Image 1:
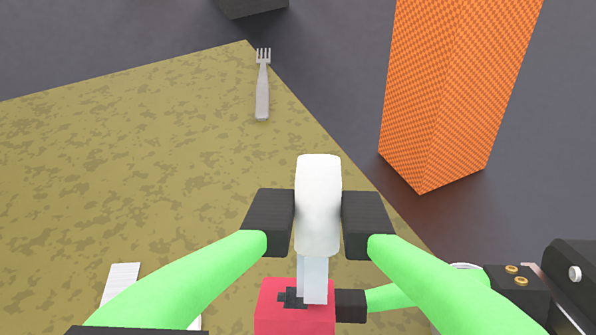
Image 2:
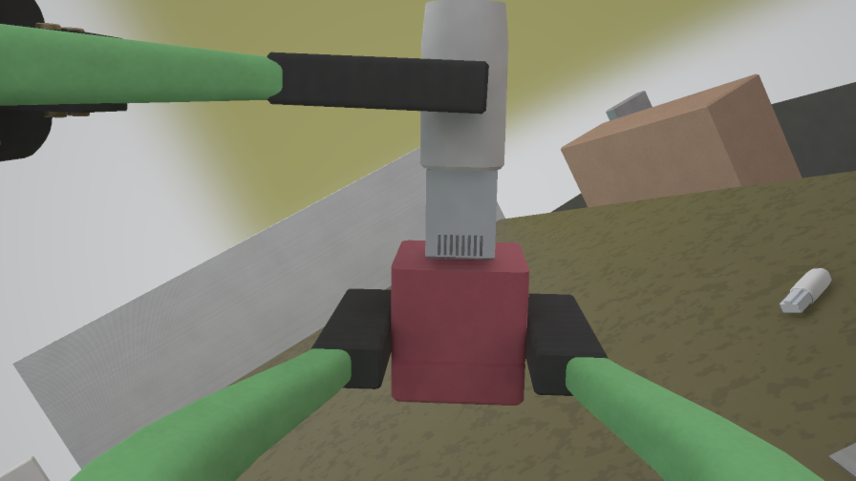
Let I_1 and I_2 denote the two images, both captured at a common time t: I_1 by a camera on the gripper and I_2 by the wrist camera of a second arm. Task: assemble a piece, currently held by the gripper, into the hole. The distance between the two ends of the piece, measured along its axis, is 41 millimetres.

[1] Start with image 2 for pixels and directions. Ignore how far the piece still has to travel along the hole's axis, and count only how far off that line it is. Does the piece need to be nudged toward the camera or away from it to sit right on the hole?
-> Away from it
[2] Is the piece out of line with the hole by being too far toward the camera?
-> Yes
